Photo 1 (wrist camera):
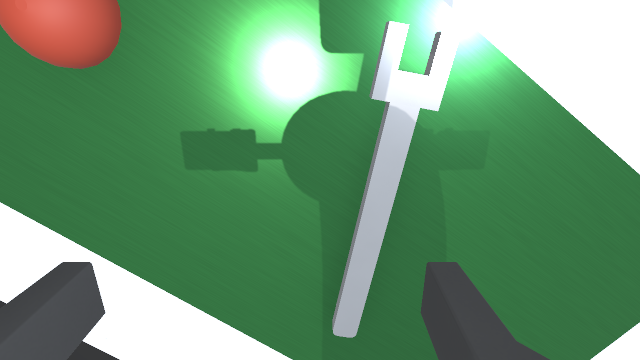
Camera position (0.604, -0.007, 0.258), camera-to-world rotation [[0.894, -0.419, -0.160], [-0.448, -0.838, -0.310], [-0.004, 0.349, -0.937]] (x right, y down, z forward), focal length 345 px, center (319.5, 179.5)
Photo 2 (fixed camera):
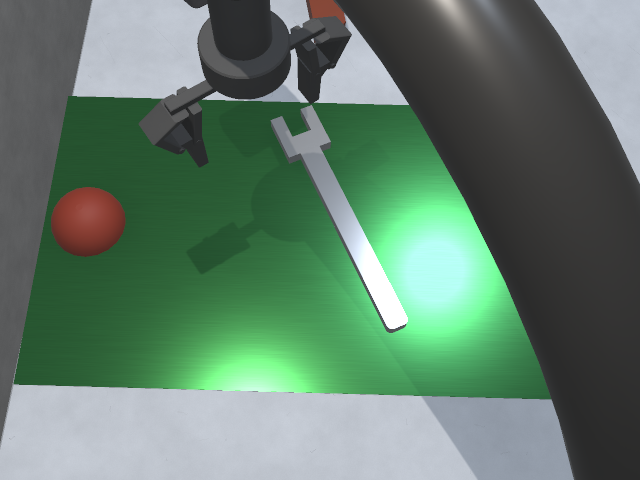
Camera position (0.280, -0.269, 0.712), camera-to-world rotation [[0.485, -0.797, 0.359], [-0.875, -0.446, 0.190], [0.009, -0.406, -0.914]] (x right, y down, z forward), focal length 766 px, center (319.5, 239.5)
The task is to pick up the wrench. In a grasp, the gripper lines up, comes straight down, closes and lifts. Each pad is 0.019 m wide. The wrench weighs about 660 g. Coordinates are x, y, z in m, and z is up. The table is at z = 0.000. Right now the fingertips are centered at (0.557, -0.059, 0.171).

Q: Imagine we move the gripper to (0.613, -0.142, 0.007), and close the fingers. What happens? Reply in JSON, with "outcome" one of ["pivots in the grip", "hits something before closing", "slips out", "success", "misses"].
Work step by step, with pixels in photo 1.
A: Open fingertips: (345, 208) and (469, 208)
Their height above the table: 0.007 m
Way in: clear.
The fingers overlap it by 0.006 m from their tips.
Width at the pads: 0.021 m
Once gripped, the pads press on it head-on.
Weight: about 660 g
Center of mass: (380, 190), 0.015 m horizontally from the middle of where it's gripped
The pads can hold that.
Answer: {"outcome": "success"}
